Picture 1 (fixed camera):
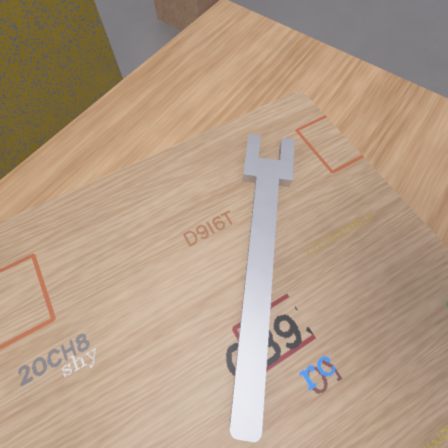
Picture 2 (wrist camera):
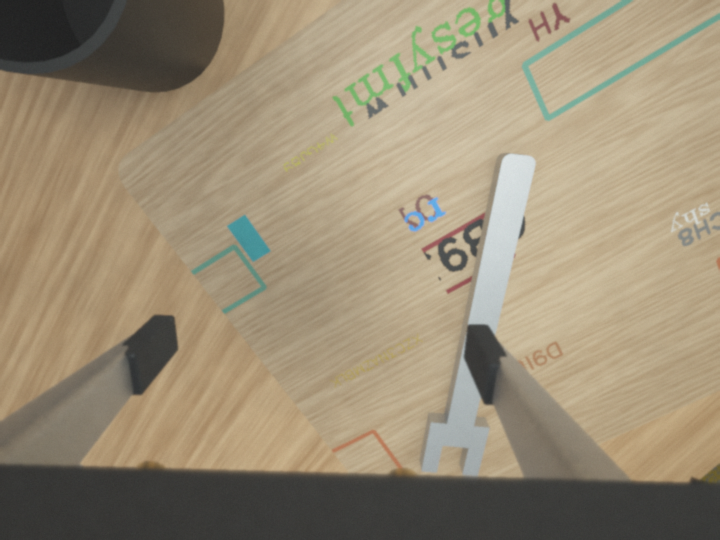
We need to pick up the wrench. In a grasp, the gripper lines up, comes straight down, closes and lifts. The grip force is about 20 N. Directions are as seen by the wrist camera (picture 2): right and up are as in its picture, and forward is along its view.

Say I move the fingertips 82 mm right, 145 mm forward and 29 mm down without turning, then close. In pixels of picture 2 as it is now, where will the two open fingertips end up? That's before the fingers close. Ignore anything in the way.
(402, 343) and (536, 347)

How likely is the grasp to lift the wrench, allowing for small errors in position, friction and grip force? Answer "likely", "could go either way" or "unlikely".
likely

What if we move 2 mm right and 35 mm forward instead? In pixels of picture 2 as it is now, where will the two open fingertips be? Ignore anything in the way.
(223, 318) and (447, 324)

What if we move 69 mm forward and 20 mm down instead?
(241, 354) and (428, 359)

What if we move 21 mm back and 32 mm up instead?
(140, 215) and (486, 226)

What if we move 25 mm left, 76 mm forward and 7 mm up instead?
(194, 294) and (374, 300)

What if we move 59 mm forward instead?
(235, 312) and (431, 318)

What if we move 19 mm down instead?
(177, 394) and (464, 403)

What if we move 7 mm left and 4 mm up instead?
(154, 320) and (442, 329)

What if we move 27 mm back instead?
(129, 349) and (492, 360)
